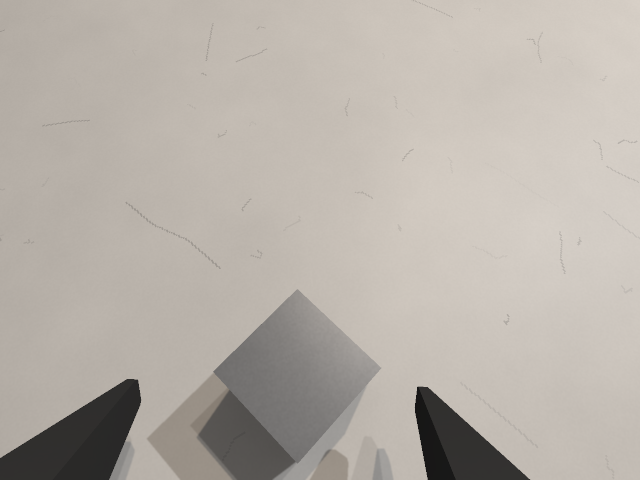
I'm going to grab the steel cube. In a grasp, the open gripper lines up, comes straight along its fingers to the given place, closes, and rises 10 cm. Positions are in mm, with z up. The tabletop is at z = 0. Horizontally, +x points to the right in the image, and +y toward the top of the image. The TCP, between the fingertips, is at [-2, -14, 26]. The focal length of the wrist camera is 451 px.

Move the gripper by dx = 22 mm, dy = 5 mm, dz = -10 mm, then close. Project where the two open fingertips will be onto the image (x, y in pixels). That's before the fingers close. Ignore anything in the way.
[238, 375] and [489, 382]

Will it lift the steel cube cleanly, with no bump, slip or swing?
No
